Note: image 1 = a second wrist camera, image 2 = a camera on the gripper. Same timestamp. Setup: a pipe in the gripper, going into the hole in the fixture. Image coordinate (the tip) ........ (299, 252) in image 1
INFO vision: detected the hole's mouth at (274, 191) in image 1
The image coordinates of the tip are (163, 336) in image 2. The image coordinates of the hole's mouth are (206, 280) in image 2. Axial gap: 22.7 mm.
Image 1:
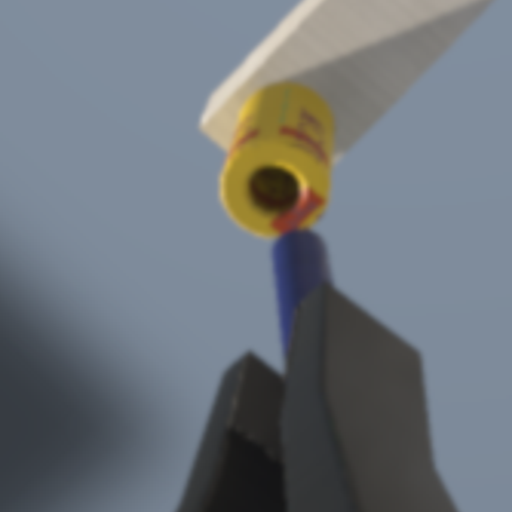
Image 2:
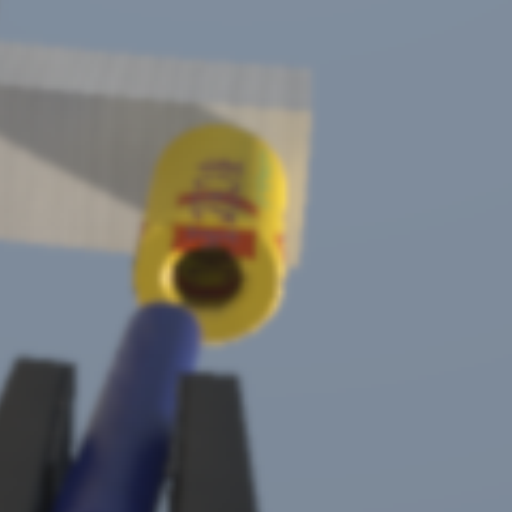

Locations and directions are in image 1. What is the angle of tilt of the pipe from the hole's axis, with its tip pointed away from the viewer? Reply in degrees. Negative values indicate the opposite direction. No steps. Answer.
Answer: -3
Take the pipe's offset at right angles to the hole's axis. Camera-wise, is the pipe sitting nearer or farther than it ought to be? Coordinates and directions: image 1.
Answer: nearer
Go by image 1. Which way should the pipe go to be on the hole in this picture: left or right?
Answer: left
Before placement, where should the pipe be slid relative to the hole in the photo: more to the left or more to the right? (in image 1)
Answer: It should be slid more to the left.
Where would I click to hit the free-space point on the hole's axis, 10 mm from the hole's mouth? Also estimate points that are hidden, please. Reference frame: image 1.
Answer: (270, 216)
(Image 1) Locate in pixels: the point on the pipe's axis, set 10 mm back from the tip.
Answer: (304, 287)
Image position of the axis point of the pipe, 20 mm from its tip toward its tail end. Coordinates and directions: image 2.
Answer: (141, 404)
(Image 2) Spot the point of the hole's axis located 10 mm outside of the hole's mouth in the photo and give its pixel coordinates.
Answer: (201, 317)
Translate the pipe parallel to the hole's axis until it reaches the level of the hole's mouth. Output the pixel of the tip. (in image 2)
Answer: (178, 249)
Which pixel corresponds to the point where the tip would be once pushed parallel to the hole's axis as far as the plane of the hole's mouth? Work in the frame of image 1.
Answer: (306, 191)
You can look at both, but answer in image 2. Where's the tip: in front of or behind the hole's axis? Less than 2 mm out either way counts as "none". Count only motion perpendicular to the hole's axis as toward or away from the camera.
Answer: in front
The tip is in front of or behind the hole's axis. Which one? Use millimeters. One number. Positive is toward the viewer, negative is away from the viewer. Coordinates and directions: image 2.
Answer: 3.6
